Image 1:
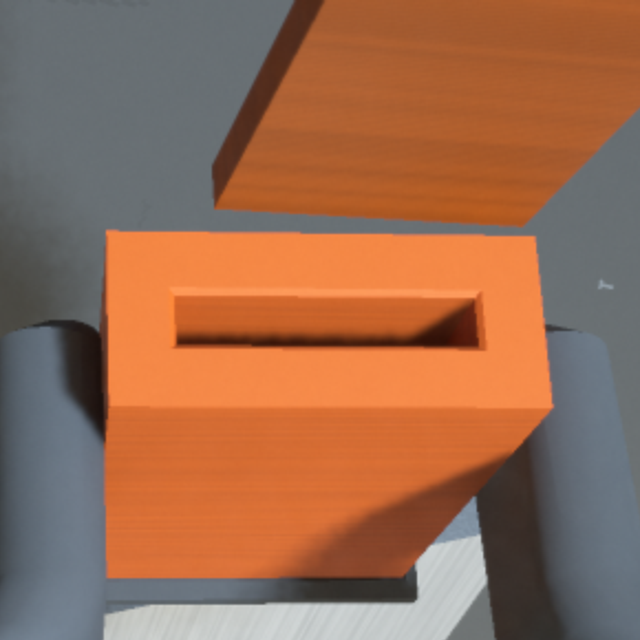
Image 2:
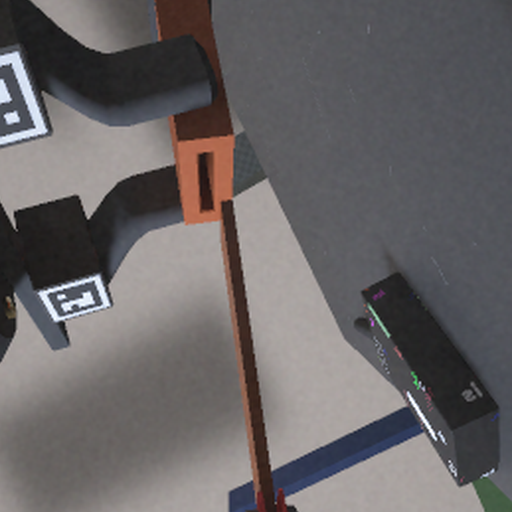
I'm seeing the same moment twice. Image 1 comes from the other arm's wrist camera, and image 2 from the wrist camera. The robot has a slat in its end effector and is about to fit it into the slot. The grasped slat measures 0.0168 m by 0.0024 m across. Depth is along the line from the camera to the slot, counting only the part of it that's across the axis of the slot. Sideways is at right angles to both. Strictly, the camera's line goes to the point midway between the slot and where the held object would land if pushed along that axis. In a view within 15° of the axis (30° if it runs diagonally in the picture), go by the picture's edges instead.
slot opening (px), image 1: (328, 318)
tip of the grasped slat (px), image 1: (368, 199)
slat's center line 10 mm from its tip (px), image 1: (444, 96)
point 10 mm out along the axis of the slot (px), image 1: (362, 236)
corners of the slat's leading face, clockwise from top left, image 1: (210, 168), (516, 188), (521, 228), (213, 210)
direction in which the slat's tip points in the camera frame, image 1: [-0.21, 0.26, 0.94]
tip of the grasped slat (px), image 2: (226, 221)
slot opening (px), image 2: (207, 184)
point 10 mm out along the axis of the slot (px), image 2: (214, 224)
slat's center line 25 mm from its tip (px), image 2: (242, 337)
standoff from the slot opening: 9.2 mm
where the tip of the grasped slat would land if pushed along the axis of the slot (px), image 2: (219, 185)
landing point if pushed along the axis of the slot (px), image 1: (336, 277)
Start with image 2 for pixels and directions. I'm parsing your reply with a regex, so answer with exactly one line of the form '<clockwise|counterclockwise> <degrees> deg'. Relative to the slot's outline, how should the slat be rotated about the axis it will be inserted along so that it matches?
clockwise 1.6 deg
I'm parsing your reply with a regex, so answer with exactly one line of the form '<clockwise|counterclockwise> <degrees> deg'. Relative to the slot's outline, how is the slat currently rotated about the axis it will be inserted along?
counterclockwise 1.6 deg
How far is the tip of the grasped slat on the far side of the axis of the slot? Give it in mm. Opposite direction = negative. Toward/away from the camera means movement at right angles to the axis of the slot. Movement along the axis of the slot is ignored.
+0.9
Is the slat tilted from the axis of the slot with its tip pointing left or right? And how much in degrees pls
2.2° right
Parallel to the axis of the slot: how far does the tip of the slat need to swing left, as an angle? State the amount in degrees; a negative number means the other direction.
+2.2
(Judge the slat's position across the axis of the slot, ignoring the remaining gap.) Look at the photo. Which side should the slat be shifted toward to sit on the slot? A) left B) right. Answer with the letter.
A
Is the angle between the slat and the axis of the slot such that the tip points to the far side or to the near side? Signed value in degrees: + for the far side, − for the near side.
-8.0
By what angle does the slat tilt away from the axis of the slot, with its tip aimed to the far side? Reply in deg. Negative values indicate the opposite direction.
-8.0
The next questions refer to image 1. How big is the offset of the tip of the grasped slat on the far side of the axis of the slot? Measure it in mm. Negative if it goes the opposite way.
+2.6
